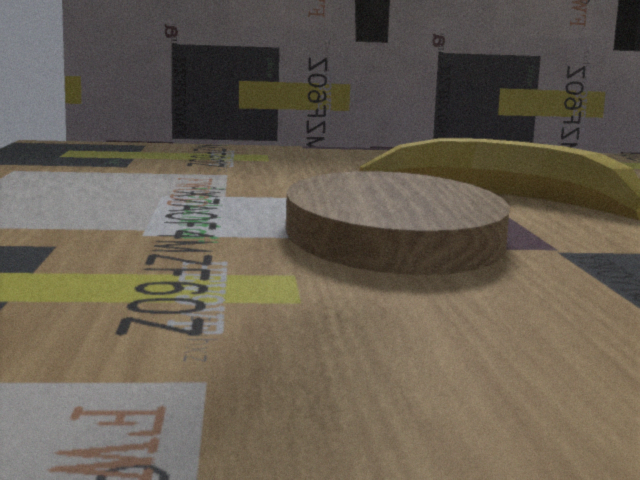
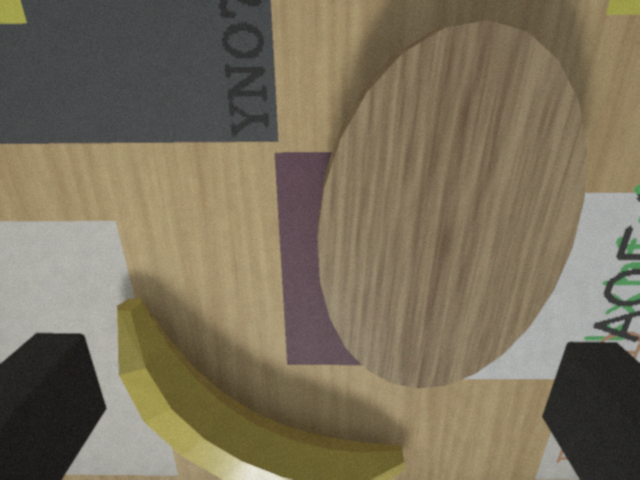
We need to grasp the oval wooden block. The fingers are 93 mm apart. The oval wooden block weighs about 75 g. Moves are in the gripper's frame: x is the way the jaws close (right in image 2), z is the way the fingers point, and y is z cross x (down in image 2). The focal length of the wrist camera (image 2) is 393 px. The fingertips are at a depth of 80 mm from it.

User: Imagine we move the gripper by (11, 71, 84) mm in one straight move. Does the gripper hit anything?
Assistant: Yes.

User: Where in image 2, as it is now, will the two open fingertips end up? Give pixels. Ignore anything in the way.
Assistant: (248, 360) and (445, 363)
